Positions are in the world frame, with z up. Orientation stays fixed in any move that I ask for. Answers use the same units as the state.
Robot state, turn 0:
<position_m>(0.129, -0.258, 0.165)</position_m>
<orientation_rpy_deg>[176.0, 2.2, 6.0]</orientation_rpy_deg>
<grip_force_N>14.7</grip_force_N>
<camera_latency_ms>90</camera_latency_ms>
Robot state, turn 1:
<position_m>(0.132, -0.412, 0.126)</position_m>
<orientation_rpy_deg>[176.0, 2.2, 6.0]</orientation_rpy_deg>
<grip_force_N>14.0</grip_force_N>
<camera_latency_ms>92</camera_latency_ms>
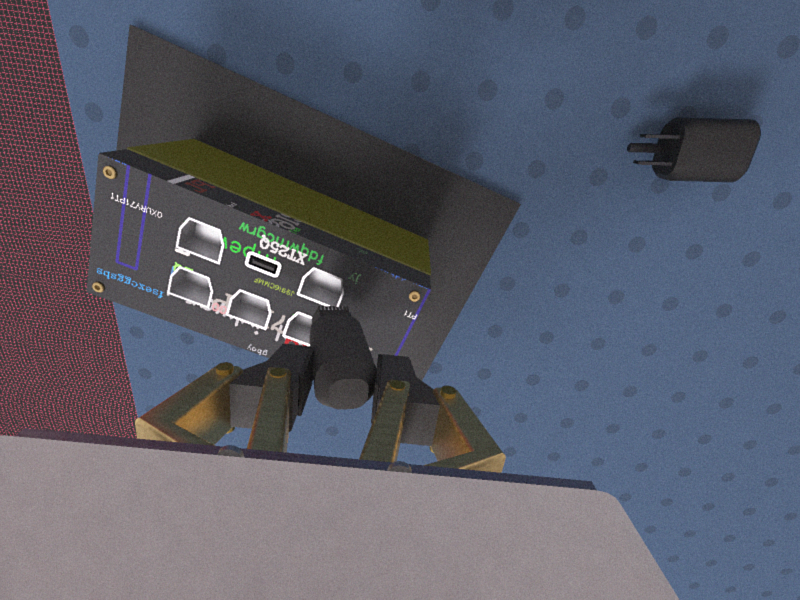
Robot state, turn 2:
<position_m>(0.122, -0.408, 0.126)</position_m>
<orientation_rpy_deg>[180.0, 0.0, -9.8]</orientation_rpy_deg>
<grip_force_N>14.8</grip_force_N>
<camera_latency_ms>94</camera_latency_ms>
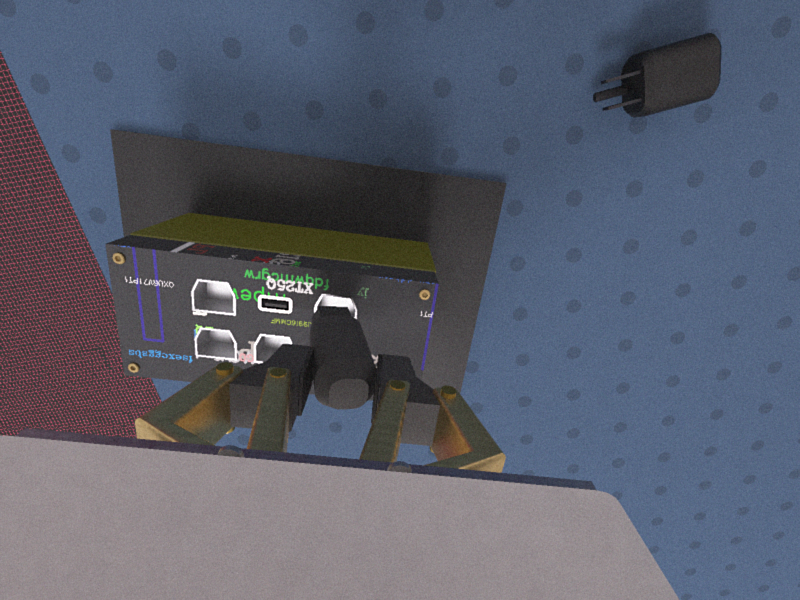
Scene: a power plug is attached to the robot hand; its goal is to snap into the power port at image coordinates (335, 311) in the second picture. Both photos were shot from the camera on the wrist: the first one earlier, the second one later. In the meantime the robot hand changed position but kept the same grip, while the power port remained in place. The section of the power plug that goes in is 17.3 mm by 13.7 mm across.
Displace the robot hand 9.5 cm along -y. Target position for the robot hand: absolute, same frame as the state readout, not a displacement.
(0.122, -0.503, 0.126)

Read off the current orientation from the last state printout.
[180.0, 0.0, -9.8]
